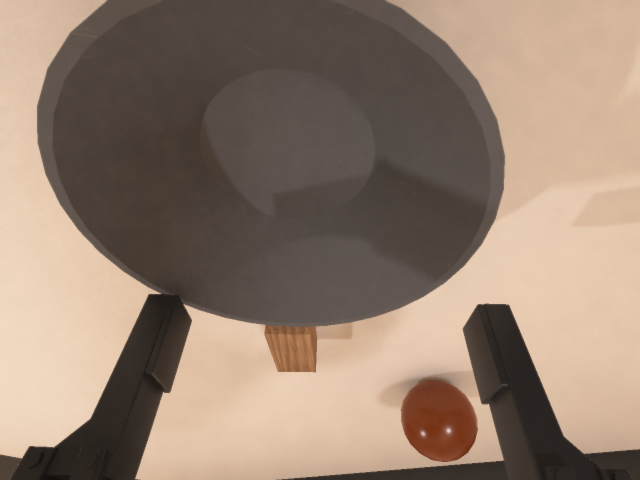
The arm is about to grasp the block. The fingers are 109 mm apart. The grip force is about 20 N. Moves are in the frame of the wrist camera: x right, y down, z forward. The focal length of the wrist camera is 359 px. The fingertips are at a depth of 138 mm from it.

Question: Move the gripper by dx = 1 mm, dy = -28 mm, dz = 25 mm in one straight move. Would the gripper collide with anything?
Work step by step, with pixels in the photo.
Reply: Path of the gripper's tip: (326, 312) to (328, 239)
Height above the table: 47 mm to 9 mm
After 7 mm, a finger hits the bowl at (195, 304).
Answer: Yes
